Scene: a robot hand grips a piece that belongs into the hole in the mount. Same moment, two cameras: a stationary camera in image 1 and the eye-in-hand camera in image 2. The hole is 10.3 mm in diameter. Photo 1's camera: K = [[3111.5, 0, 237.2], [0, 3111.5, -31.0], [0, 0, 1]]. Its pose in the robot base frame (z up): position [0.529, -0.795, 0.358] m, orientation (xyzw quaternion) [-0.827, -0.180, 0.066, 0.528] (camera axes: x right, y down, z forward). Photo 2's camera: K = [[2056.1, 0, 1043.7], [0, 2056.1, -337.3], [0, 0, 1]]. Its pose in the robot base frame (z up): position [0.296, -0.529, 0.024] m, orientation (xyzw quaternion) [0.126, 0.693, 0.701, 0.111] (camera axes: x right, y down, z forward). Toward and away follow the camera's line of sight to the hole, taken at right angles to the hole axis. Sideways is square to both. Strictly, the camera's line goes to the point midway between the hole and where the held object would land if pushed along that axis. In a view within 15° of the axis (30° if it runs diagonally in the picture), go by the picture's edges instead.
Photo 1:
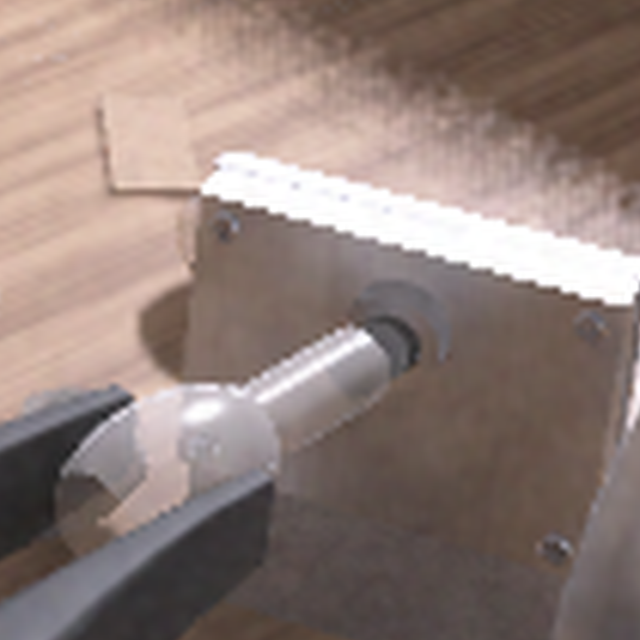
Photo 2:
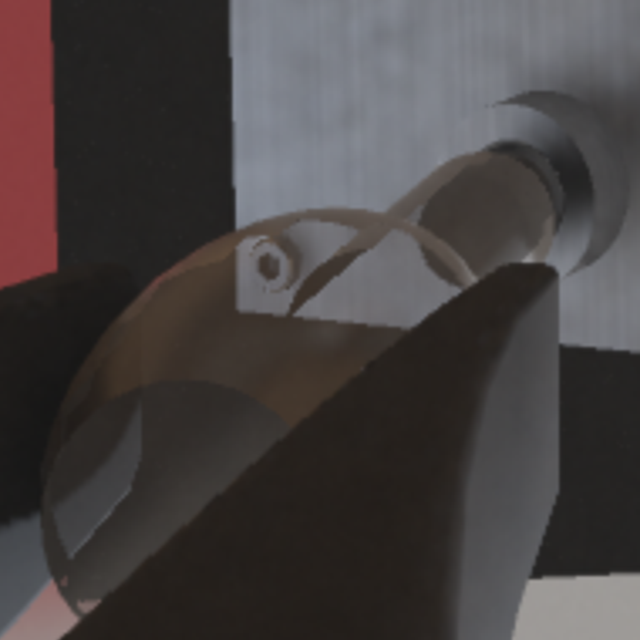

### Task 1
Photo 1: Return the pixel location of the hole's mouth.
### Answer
[390, 344]

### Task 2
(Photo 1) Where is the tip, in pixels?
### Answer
[386, 348]

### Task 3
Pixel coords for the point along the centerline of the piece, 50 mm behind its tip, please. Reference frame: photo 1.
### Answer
[189, 466]

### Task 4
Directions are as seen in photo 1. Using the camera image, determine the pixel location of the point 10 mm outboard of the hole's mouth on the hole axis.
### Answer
[370, 372]

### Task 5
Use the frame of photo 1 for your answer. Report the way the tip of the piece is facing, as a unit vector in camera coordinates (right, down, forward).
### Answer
[0.65, -0.29, 0.70]

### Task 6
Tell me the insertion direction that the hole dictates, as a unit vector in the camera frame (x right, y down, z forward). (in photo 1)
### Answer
[0.37, -0.38, 0.85]

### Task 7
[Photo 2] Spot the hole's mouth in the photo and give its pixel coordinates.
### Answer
[513, 197]

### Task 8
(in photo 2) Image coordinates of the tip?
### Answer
[502, 203]

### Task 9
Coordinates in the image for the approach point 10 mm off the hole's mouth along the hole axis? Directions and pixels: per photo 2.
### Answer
[450, 226]

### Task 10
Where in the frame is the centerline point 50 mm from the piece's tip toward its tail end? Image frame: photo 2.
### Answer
[315, 391]

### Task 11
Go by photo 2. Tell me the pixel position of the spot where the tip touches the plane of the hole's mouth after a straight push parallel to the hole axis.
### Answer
[513, 199]

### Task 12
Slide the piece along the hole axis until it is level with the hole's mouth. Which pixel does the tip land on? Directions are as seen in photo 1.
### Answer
[390, 343]

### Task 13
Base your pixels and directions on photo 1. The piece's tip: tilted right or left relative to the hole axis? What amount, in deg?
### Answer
right, 17.6 deg

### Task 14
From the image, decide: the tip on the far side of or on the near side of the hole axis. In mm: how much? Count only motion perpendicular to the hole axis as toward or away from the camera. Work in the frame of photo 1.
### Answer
0 mm
